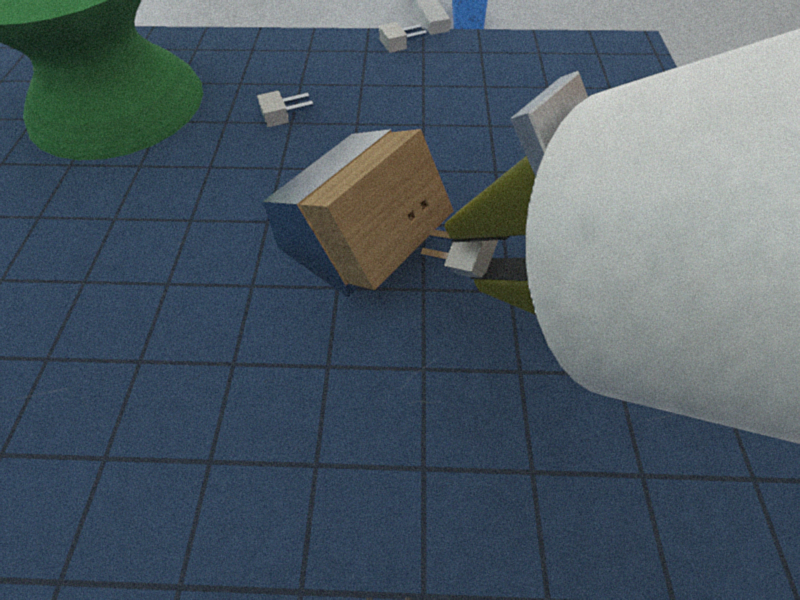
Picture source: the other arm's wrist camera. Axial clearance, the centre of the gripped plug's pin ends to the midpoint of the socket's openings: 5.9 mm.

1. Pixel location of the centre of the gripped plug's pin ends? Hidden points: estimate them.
[427, 242]
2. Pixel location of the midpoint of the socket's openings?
[418, 210]
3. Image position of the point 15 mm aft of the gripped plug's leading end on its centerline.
[457, 248]
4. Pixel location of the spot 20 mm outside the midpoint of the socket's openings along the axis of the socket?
[457, 213]
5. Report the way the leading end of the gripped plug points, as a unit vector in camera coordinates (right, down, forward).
[-0.70, -0.20, 0.68]
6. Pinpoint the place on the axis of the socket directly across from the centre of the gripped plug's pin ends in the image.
[429, 211]
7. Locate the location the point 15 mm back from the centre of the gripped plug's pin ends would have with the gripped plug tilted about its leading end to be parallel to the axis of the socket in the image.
[456, 246]
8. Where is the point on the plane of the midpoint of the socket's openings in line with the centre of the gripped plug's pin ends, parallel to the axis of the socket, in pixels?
[416, 241]
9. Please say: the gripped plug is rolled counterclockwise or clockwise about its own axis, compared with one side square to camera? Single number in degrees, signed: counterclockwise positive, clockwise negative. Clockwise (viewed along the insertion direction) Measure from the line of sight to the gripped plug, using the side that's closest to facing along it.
-16
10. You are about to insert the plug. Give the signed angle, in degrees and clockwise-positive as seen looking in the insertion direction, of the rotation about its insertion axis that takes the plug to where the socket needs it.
+30°
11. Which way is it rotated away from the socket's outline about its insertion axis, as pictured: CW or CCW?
CCW
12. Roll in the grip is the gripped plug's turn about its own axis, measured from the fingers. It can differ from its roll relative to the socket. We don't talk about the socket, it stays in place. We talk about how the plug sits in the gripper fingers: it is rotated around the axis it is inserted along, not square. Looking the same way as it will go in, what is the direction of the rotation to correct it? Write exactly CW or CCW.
CW
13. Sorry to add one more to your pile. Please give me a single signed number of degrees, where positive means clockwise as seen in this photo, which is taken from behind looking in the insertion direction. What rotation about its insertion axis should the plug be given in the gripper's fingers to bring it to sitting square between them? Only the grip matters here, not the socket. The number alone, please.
32
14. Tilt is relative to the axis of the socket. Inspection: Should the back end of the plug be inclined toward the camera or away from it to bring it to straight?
The back end should be inclined 3° toward the camera.
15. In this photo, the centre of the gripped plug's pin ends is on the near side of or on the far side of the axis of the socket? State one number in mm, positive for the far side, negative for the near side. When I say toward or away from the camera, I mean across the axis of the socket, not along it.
1
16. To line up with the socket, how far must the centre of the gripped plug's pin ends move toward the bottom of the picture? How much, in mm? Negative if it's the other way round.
-12
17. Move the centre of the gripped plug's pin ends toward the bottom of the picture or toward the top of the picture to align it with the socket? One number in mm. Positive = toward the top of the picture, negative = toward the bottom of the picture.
12
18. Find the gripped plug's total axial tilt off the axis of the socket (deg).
4
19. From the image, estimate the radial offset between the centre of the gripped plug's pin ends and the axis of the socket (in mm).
12
